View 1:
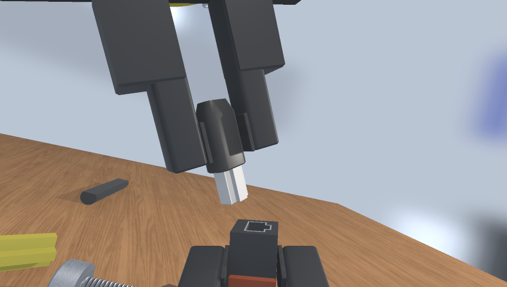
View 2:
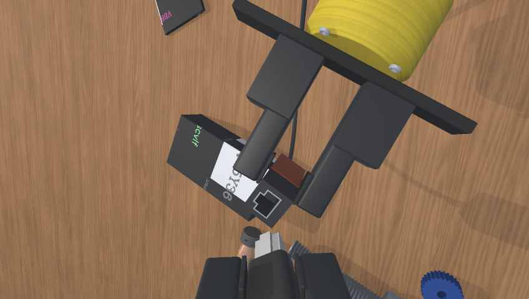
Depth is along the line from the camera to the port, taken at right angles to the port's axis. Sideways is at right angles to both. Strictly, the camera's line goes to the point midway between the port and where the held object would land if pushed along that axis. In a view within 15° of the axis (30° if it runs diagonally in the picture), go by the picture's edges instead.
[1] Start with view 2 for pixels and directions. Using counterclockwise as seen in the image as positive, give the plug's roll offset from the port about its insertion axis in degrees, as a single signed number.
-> -32
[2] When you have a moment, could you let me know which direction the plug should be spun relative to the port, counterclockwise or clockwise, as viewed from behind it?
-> Counterclockwise
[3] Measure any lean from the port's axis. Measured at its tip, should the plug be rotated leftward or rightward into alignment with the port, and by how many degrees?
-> Rightward, 15°
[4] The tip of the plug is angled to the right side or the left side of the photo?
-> It is angled to the left side.
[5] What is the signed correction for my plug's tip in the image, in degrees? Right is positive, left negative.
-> 15°
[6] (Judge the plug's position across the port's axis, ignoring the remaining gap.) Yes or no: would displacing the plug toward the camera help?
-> Yes
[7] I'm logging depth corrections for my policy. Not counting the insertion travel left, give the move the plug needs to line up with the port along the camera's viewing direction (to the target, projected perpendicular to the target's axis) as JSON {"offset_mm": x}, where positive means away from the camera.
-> {"offset_mm": -12.1}
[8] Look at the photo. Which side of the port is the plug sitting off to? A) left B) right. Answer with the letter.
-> B
